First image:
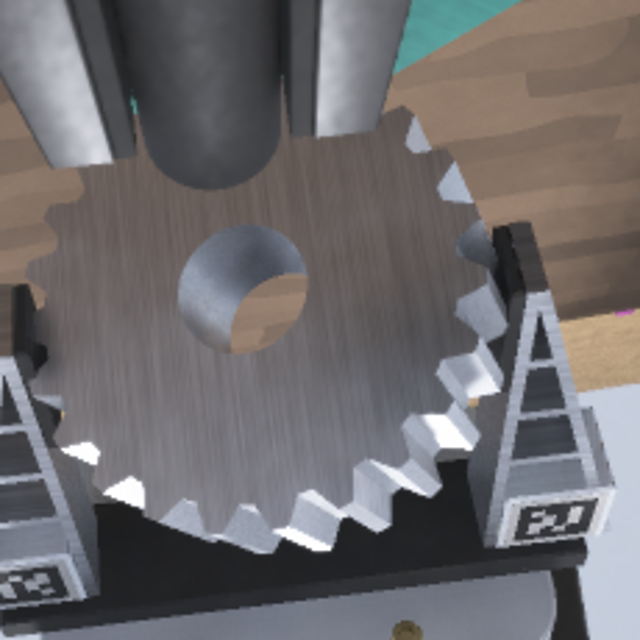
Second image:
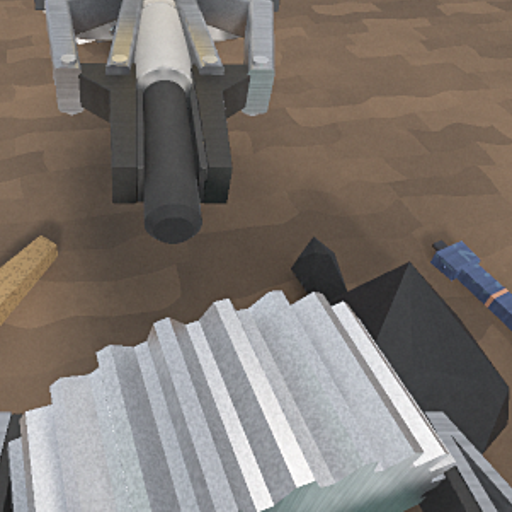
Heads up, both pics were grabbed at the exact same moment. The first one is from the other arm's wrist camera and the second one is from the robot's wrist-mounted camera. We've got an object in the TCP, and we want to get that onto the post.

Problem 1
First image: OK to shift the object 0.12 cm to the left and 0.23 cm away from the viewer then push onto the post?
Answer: No. Tilt the object's tail end 16.1° to the left, pivoting on its leading end. Then make that move, and push it straight on.
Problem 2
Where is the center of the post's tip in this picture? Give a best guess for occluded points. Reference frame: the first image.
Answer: [213, 135]
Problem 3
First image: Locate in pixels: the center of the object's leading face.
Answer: [241, 288]
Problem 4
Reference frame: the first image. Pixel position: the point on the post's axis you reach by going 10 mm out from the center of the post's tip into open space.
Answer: [218, 179]
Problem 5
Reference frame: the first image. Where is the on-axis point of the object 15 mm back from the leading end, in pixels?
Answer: [277, 322]
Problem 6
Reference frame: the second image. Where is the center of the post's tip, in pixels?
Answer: [173, 230]
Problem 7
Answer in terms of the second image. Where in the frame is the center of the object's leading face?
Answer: [195, 406]
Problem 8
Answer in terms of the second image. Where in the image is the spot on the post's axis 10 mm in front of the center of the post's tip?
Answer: [176, 270]
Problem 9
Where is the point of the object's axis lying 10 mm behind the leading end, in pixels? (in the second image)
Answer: [221, 478]
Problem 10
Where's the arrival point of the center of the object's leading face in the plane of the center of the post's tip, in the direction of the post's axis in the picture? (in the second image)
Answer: [179, 224]
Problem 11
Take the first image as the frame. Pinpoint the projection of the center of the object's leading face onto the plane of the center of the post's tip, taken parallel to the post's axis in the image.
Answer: [228, 155]
